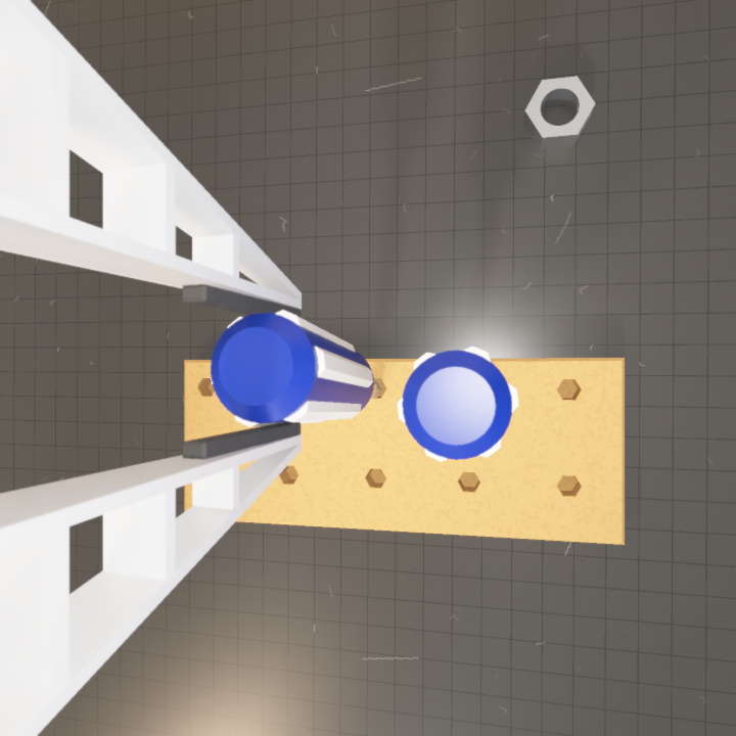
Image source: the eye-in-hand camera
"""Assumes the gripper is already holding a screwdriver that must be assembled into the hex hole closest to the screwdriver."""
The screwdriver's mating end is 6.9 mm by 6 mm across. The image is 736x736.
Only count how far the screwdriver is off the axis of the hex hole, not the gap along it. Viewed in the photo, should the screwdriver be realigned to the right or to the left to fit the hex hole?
Right

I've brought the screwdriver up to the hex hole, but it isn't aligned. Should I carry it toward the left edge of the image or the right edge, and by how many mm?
The right edge, 1 mm

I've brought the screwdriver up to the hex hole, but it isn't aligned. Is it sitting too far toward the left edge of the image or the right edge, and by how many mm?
The left edge, 1 mm

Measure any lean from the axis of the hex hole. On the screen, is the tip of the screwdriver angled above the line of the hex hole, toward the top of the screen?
No
